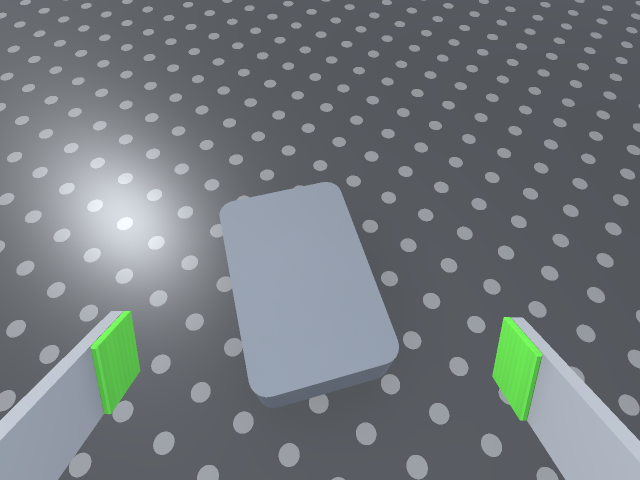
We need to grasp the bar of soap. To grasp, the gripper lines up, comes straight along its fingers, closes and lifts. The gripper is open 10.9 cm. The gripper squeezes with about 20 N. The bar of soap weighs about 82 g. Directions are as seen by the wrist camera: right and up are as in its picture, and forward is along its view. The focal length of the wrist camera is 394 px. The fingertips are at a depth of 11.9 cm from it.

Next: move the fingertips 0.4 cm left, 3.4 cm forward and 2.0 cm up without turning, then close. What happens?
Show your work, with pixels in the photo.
Open fingertips: (166, 266) and (447, 271)
Their height above the table: 2.3 cm
Way in: clear.
The fingers overlap it by 1.4 cm from their tips.
Width at the pads: 5.9 cm
Once gripped, the pads press on it about 20° from head-on.
Weight: about 82 g
Center of mass: (301, 286)
The pads can hold that.
Answer: It's held firmly, and lifts cleanly.

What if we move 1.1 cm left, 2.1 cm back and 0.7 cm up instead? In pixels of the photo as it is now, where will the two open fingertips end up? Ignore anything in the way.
(55, 334) and (491, 341)

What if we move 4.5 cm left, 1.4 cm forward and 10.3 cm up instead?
(23, 25) and (345, 31)

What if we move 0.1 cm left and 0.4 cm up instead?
(131, 328) and (492, 334)

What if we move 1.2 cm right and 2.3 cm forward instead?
(198, 324) and (500, 329)

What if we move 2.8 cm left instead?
(45, 341) and (406, 347)

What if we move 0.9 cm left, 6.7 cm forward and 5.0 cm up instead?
(182, 198) and (413, 202)
